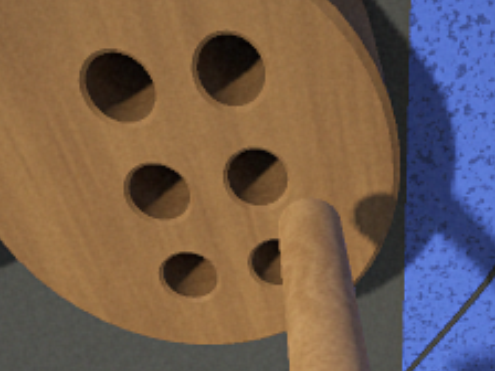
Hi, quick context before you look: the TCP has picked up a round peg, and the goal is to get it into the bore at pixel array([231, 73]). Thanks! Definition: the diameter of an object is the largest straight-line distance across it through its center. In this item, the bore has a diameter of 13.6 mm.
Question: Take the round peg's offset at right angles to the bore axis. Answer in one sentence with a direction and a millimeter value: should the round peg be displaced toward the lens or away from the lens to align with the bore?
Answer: It should be displaced 12.9 mm toward the lens.
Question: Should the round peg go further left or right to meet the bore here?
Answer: left
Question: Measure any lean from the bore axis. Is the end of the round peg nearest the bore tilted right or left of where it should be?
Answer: left
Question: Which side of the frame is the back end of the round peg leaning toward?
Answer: Right
